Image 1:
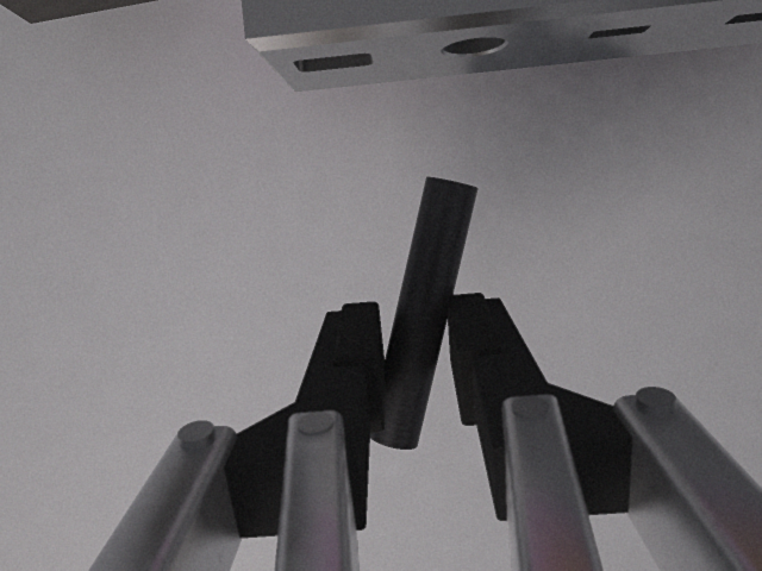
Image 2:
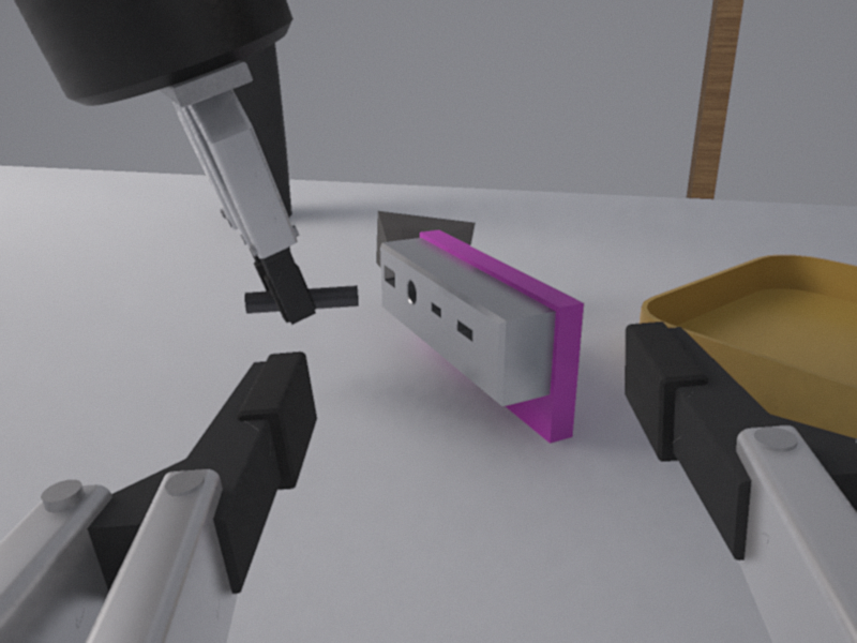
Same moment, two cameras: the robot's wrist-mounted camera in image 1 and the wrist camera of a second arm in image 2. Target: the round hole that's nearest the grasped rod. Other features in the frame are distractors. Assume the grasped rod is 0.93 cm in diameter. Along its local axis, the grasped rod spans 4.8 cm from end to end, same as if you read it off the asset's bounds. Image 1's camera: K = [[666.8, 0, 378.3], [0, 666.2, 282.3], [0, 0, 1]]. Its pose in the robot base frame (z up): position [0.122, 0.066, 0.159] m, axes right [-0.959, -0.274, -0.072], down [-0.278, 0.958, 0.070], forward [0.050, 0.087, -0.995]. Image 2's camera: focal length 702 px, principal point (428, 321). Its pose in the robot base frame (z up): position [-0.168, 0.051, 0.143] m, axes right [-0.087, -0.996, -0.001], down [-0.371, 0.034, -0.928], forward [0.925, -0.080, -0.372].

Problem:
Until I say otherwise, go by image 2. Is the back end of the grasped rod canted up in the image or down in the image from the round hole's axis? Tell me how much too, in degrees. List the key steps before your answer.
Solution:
Leading end at (358, 295)
30 mm back along its center line: (287, 300)
If it were straight, that would be at (290, 306)
The difference has a component of 6.7 px up in the image
At about 2.38 px/mm, that's 6.7 / 2.38 = 2.8 mm
Its back end leans asin(2.8 / 30) = 5° that way, so its leading end points down in the image
=> up, 5 degrees

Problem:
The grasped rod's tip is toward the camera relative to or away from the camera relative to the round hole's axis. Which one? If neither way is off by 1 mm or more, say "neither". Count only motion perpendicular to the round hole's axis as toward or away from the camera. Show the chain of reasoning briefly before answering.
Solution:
Image 2: leading end at (358, 295), round hole at (411, 292)
Image 1: leading end at (452, 182), round hole at (474, 47)
Let g be the gap along the axis, d the offset away from image 2's camera, and s the offset downward in image 2
s ≈ -2.1 mm
In image 2 it looks 22.9 mm out along the axis: 0.92 g + 0.39 d = 22.9
In image 1 it looks -5.6 mm across the axis (right is positive): -0.96 d + 0.27 s = -5.6
Solving: g = 22.7 mm, d = 5.2 mm
=> away

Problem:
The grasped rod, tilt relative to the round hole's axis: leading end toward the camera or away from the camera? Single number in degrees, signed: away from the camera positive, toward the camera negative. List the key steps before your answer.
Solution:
If it were straight, the grasped rod would be seen about 71° from end-on
It's seen about 88° from end-on
Its back end leans 88 - 71 = 17° away from the camera, so its leading end points toward the camera
=> -17
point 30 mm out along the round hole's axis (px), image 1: (487, 221)
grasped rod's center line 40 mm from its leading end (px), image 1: (402, 400)
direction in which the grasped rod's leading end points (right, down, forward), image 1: [0.22, -0.97, -0.10]
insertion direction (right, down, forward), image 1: [-0.09, -0.99, -0.06]
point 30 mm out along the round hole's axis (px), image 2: (346, 302)
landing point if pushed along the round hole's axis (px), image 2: (406, 288)
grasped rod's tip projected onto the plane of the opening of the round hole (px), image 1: (441, 51)

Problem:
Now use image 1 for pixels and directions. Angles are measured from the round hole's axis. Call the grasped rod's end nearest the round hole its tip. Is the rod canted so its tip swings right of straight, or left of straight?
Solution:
Right

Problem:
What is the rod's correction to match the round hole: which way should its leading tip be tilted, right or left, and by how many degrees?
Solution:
Left, 18 degrees
